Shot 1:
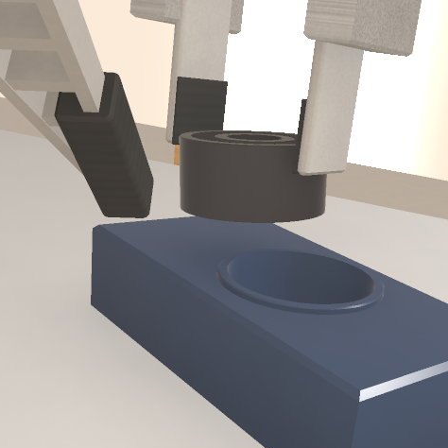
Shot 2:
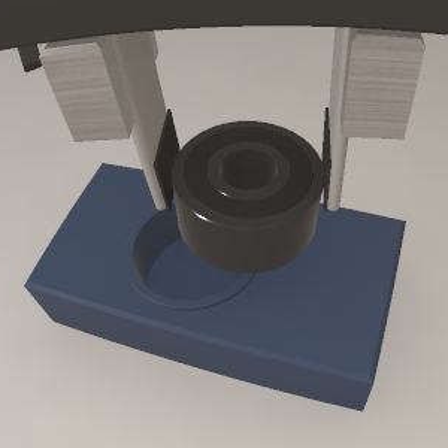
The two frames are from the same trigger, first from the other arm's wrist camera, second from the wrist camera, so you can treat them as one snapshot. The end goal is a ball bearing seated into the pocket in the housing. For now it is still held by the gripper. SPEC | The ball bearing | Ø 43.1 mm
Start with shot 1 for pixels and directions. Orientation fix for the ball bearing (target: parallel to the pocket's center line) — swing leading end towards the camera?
no
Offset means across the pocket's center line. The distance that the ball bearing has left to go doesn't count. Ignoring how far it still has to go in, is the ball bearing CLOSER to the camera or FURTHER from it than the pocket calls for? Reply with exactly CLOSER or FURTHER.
FURTHER
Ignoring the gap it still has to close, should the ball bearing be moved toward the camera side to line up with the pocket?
Yes
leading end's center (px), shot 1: (253, 207)
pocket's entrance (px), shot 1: (301, 275)
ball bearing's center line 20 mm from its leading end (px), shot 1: (254, 139)
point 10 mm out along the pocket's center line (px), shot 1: (305, 242)
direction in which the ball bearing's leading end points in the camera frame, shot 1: [-0.04, 0.96, 0.29]
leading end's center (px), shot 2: (247, 215)
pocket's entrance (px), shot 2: (193, 245)
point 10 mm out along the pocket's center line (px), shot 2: (187, 227)
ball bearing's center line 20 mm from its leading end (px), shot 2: (248, 170)
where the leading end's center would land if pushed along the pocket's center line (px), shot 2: (251, 245)
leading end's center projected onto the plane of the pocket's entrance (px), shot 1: (248, 256)
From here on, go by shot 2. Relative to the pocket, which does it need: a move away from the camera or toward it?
away
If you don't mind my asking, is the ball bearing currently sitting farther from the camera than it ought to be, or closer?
closer
